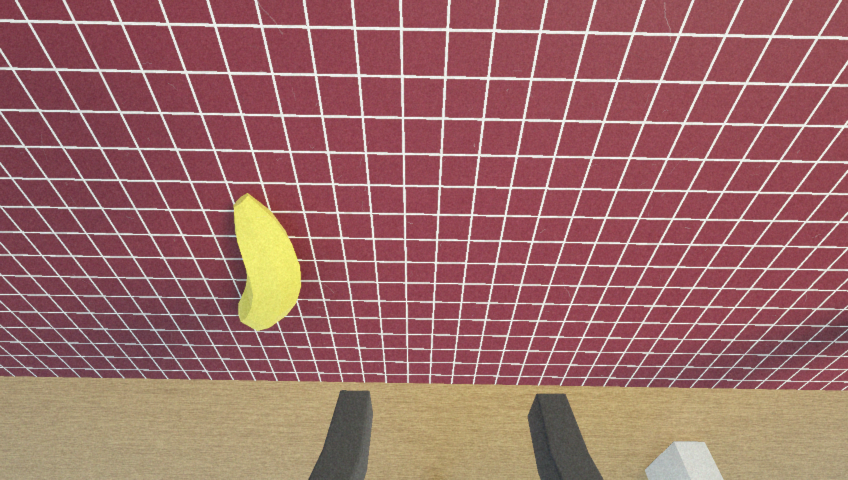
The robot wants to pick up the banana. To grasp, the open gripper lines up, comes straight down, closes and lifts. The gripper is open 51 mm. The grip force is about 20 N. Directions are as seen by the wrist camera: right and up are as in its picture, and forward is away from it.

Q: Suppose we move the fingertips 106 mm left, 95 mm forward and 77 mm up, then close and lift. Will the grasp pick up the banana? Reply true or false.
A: false
